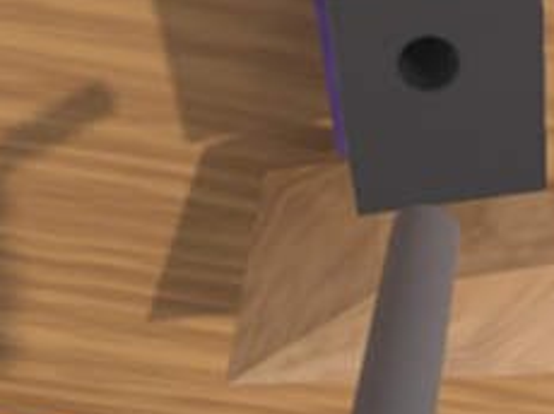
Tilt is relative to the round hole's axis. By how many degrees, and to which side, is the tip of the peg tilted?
16° to the right
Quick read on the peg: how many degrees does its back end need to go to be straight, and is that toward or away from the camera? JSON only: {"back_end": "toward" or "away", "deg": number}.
{"back_end": "toward", "deg": 2}
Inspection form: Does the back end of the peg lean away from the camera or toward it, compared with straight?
The back end leans 2° away from the camera.
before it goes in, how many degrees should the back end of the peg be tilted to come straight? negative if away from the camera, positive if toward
+2°
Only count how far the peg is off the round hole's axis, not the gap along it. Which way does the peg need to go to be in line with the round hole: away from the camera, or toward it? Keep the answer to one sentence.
It needs to go toward the camera.
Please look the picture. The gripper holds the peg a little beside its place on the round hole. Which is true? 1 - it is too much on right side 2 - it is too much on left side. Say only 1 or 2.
2
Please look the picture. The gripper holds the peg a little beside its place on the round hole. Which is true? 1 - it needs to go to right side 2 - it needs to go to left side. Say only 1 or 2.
1
